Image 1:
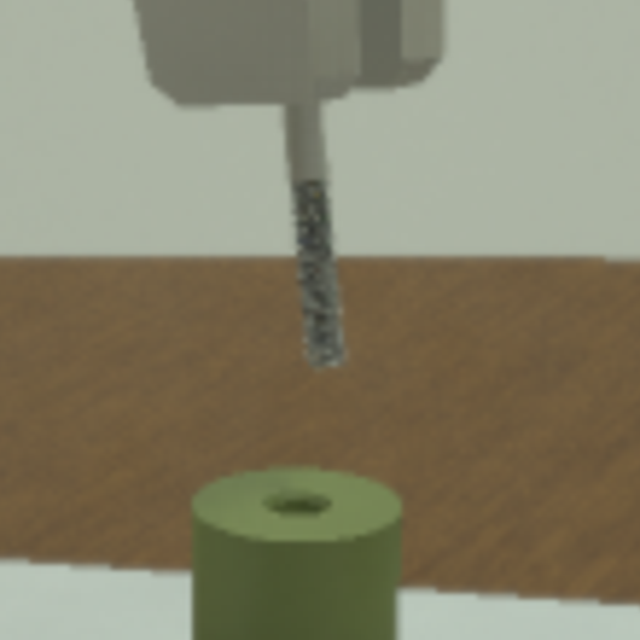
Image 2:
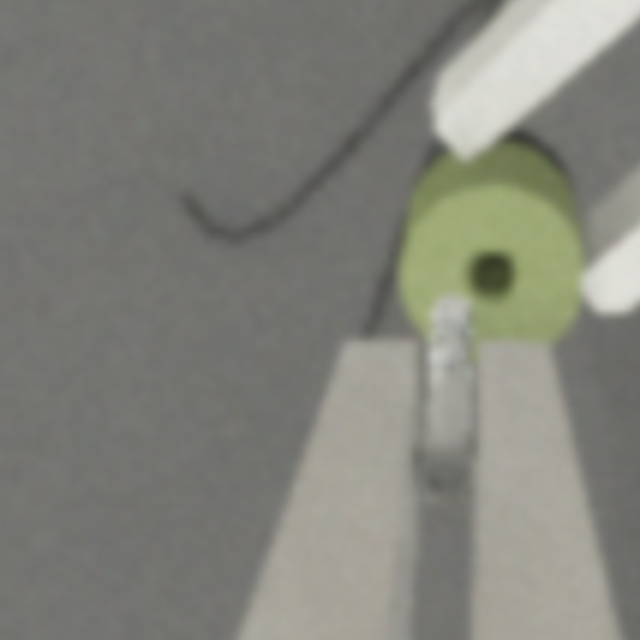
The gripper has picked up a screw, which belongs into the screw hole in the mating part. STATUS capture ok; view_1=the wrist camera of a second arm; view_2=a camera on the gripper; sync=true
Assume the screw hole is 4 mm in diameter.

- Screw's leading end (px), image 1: (326, 364)
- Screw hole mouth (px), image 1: (297, 503)
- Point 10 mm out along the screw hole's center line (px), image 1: (299, 370)
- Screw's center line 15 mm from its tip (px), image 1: (306, 158)
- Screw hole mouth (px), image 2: (492, 275)
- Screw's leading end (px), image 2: (453, 312)
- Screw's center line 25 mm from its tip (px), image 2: (445, 472)
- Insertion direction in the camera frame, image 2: [-0.01, -0.10, 1.00]
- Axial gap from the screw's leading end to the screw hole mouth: 9.8 mm
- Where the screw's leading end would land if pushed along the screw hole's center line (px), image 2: (455, 277)
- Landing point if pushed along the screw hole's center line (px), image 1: (323, 492)

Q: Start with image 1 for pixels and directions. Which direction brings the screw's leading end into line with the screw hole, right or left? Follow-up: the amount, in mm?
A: Left, 1.9 mm

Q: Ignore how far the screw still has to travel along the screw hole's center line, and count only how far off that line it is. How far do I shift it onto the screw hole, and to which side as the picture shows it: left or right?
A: 1.9 mm to the left

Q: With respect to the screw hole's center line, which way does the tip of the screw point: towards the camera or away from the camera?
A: Towards

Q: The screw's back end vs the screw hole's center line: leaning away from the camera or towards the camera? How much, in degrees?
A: Away, 6°

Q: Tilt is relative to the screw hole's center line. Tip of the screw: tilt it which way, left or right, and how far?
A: 7° to the left

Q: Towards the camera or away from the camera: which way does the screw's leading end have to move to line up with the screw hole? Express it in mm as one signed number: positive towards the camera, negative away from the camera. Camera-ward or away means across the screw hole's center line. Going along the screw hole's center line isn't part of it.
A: 2.4

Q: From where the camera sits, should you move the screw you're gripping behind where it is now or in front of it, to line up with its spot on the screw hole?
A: In front
